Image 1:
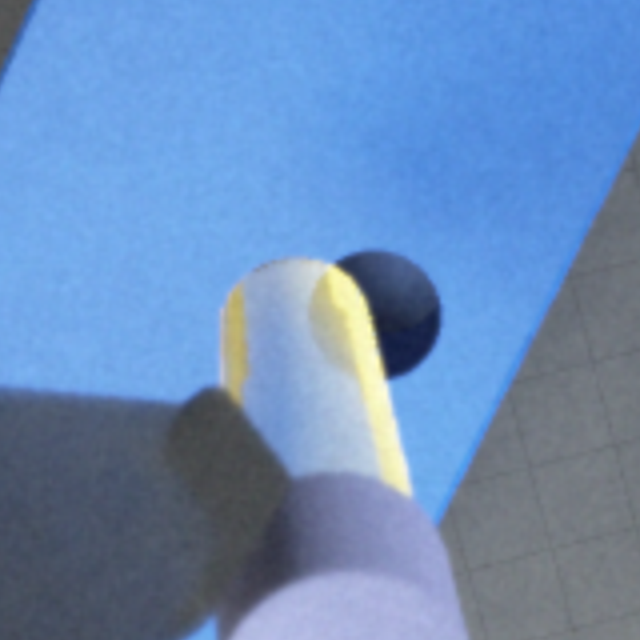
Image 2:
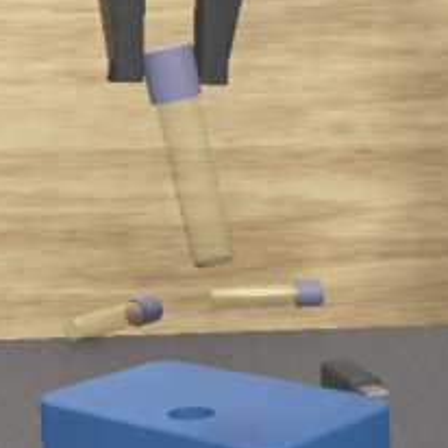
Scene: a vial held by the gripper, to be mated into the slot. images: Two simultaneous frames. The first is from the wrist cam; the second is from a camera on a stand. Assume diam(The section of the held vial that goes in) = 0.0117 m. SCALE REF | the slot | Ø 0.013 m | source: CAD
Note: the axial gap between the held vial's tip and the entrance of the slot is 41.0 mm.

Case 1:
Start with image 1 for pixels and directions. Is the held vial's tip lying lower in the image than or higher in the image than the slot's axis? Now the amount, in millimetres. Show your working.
Tip at (294, 324), slot at (375, 316)
Gap along the axis ≈ 41.0 mm
Pushed straight in, it lands at (327, 247)
Its miss has a component of 68.8 px toward the top of the picture
Scale that way ≈ 10.21 px/mm
Offset = 68.8 / 10.21 = 6.7 mm
So: Higher, 6.7 mm

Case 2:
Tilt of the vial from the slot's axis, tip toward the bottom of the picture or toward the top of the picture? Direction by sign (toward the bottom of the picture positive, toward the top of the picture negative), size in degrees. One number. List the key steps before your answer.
Tip at (294, 324)
50 mm back along its center line: (335, 610)
If it were straight, that would be at (225, 481)
The difference has a component of 135.3 px toward the bottom of the picture
At about 16.68 px/mm, that's 135.3 / 16.68 = 8.1 mm
Its back end leans asin(8.1 / 50) = 9° that way, so its tip points toward the top of the picture
So: -9

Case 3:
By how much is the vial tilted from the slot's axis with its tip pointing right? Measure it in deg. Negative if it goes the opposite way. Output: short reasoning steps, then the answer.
Tip at (294, 324)
50 mm back along its center line: (335, 610)
If it were straight, that would be at (225, 481)
The difference has a component of 105.2 px right
At about 17.38 px/mm, that's 105.2 / 17.38 = 6.1 mm
Its back end leans asin(6.1 / 50) = 7° that way, so its tip points left
So: -7
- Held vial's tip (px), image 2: (214, 261)
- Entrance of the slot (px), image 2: (190, 413)
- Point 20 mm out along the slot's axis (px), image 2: (188, 341)
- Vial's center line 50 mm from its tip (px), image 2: (172, 82)
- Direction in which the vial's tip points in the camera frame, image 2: [0.22, 0.96, 0.16]
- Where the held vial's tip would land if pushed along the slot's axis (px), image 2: (218, 409)

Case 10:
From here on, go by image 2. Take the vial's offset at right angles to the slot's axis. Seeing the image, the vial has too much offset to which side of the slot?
The right

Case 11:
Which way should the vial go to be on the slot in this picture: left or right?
left
